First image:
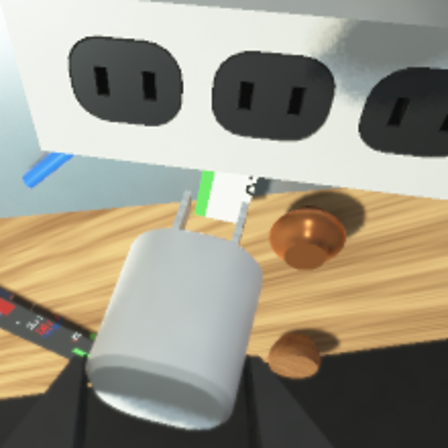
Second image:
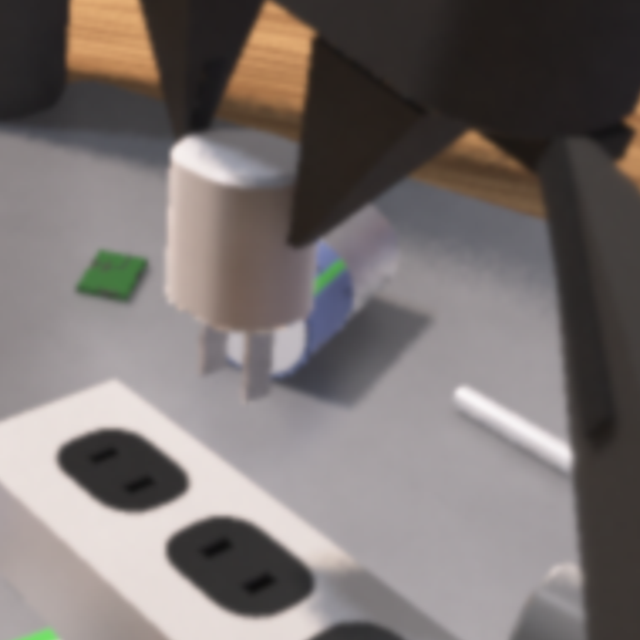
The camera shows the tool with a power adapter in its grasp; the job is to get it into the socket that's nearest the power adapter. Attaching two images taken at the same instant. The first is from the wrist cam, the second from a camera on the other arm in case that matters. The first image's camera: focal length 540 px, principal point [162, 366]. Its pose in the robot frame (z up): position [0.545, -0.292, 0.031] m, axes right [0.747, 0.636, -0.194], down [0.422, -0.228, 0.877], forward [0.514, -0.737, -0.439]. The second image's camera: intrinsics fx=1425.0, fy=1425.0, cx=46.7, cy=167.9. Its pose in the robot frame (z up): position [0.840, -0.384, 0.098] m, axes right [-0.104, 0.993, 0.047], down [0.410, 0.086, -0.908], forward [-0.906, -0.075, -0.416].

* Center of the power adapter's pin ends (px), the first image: [216, 205]
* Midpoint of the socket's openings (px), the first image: [271, 99]
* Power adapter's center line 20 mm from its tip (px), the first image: [194, 276]
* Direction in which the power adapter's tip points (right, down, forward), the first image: [0.27, -0.86, 0.44]
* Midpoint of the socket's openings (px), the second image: [239, 564]
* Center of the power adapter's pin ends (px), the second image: [233, 385]
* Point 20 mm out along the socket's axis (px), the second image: [249, 484]
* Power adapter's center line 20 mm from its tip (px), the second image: [238, 293]
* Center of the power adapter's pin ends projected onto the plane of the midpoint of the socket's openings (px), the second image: [214, 540]
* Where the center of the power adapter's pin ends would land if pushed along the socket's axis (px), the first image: [238, 93]

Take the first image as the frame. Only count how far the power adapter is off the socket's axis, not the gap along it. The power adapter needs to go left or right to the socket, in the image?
Right

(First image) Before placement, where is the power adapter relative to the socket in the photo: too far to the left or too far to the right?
It's too far to the left.

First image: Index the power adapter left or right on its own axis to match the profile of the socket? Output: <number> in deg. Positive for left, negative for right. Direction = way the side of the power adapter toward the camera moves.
2

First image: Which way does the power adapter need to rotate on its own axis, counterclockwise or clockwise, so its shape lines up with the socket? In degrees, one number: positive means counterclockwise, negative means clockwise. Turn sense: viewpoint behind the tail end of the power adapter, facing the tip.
2

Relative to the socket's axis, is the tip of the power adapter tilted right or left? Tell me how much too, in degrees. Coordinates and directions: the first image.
4 degrees right

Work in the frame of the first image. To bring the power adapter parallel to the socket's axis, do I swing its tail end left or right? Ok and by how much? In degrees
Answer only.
4 degrees right

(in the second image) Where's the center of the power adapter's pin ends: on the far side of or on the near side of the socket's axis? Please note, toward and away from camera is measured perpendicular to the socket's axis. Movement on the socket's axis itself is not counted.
Far side

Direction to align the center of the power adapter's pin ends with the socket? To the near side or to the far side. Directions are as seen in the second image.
Near side
